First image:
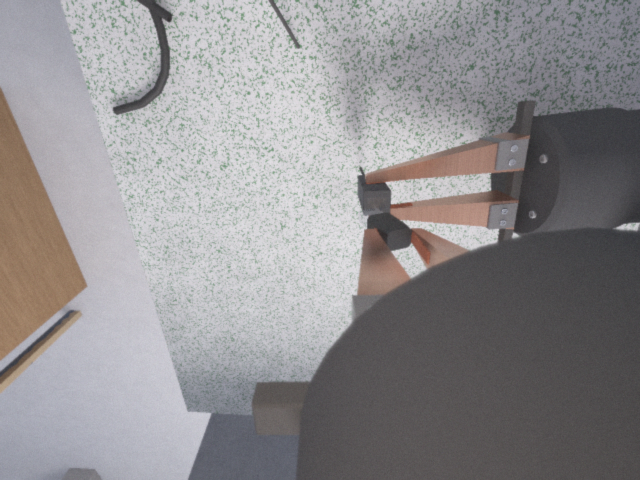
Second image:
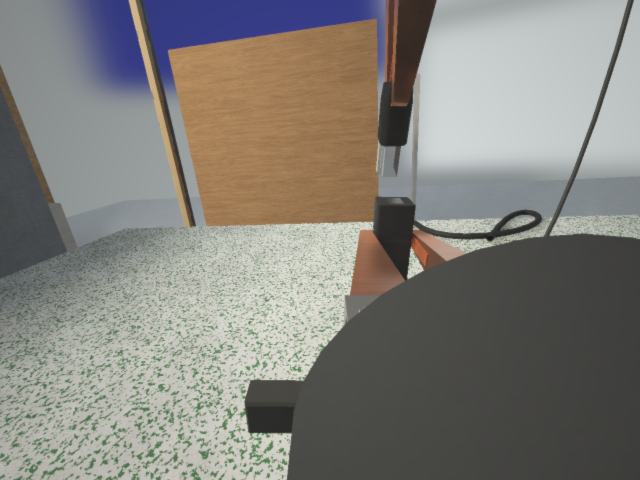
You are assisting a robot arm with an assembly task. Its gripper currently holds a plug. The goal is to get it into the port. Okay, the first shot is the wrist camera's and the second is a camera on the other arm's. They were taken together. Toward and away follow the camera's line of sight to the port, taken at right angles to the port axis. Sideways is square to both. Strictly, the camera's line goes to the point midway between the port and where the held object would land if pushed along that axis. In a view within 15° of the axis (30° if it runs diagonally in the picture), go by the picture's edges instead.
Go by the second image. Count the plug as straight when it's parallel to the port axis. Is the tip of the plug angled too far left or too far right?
Too far left

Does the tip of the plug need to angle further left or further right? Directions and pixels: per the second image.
Further right

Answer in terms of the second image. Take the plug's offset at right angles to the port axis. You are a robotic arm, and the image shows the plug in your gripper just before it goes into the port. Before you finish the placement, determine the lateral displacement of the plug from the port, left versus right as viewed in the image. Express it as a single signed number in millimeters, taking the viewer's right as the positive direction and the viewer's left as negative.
-4 mm

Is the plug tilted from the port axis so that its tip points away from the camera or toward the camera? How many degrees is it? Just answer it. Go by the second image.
away, 18 degrees

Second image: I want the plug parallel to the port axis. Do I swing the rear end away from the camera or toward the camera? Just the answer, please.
away

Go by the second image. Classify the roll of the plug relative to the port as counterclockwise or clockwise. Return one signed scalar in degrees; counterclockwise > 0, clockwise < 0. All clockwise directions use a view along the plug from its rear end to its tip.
1

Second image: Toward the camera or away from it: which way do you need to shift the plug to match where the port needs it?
Toward
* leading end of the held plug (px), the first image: x=367, y=214
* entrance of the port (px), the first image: x=377, y=203
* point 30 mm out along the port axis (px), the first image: x=385, y=220
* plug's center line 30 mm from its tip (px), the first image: x=391, y=233
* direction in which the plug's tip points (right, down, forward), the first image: [-0.27, -0.40, 0.88]
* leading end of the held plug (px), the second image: x=388, y=171
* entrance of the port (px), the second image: x=394, y=200
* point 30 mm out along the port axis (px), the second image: x=400, y=132
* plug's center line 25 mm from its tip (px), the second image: x=394, y=117
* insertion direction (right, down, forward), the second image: [0.00, 0.94, 0.35]
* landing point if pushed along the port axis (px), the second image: x=386, y=197
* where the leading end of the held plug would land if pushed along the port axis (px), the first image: x=365, y=208
